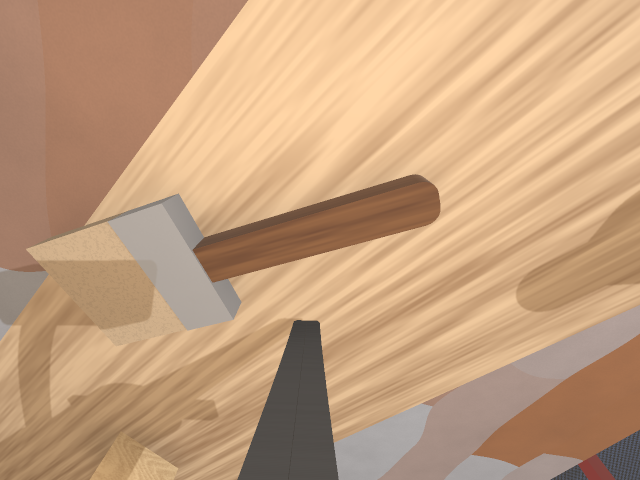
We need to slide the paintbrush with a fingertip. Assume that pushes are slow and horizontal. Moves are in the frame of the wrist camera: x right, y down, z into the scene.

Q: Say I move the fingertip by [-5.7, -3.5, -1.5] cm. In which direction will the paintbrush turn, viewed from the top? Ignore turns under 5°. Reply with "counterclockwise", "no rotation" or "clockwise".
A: no rotation

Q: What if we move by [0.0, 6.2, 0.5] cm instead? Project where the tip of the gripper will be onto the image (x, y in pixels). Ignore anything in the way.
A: [307, 436]

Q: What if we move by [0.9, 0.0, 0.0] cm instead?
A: [324, 322]
